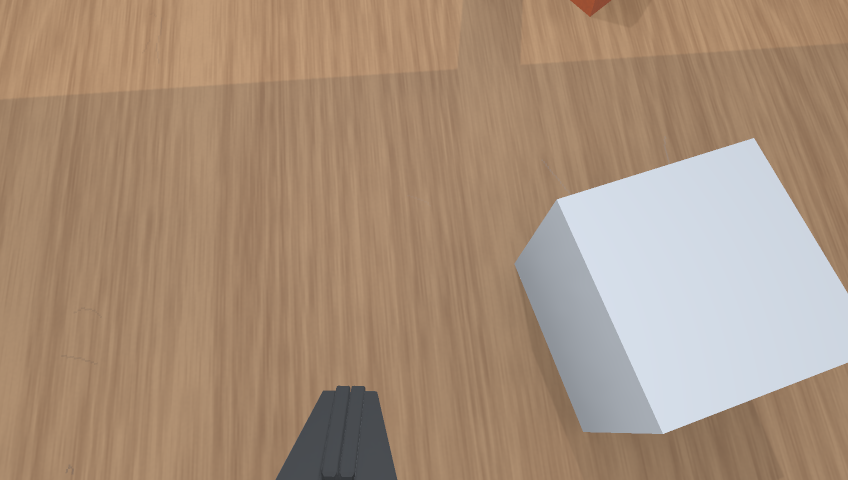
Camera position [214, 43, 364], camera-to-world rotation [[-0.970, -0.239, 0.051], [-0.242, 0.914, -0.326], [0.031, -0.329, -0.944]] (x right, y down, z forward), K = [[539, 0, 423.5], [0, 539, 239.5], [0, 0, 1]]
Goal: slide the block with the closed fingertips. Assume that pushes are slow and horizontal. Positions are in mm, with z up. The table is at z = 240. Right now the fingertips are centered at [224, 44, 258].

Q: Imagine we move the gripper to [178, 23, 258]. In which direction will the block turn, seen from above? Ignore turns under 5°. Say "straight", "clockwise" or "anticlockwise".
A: anticlockwise

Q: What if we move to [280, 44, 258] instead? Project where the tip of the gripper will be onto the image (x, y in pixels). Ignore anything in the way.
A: [67, 340]

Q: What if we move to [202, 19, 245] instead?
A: [483, 327]

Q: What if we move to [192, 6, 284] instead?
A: [594, 221]
